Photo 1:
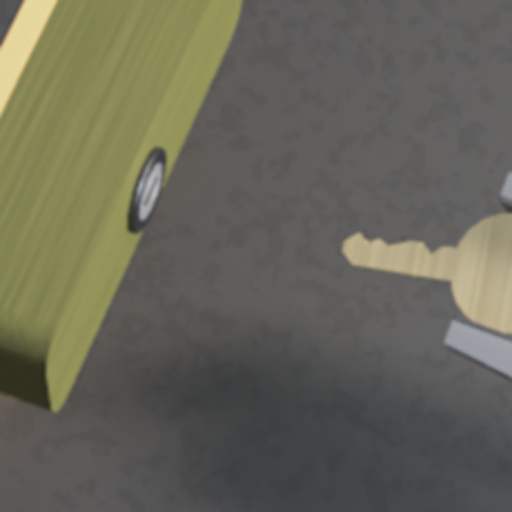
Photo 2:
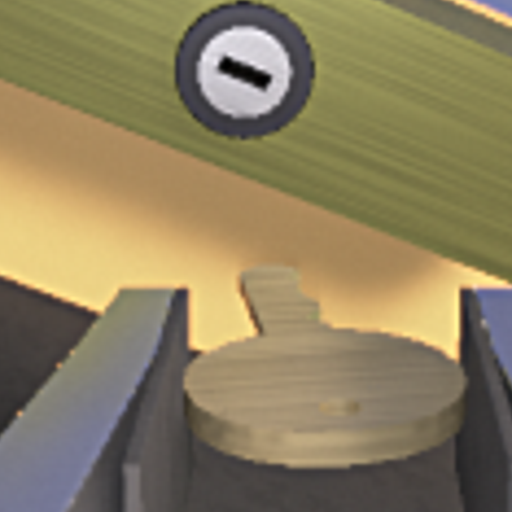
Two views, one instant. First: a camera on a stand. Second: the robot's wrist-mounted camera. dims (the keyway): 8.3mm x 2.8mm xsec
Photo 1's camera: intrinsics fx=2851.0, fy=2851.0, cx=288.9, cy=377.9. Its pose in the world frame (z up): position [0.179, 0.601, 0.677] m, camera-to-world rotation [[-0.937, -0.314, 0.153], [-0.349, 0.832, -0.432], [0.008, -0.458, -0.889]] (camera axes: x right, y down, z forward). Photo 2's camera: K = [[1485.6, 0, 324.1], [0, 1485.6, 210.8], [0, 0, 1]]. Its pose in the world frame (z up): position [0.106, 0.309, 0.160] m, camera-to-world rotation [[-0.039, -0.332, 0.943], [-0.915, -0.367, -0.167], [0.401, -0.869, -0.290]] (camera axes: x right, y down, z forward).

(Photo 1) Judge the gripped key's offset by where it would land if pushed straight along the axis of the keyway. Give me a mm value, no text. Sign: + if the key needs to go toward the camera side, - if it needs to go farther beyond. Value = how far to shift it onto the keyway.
14.8
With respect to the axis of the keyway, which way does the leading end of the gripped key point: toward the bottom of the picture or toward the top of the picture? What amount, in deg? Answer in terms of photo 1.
Down, 9°
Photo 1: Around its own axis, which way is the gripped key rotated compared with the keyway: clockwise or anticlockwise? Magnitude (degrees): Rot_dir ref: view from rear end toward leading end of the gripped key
Anticlockwise, 24°
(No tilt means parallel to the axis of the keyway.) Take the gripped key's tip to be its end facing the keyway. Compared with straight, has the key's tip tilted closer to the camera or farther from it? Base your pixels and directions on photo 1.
Farther from the camera.
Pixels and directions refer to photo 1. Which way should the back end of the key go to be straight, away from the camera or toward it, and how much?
Away from the camera, 4 degrees.
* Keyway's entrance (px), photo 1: (150, 191)
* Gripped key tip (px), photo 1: (344, 246)
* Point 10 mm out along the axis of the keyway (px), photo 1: (190, 204)
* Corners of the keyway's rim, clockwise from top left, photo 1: (157, 174), (157, 180), (144, 209), (143, 202)
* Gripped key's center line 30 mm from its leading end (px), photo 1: (469, 267)
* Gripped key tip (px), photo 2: (266, 273)
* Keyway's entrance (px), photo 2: (244, 72)
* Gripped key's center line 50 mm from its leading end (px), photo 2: (343, 429)
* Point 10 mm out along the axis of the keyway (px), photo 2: (243, 89)
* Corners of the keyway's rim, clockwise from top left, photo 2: (222, 53), (273, 74), (266, 91), (215, 70)
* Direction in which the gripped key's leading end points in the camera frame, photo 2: [-0.18, -0.25, 0.95]
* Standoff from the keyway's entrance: 45.0 mm
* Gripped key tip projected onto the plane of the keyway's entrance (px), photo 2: (266, 164)
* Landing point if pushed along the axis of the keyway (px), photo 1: (165, 188)
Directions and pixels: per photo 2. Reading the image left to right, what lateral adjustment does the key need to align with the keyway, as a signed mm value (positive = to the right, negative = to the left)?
-3.6 mm
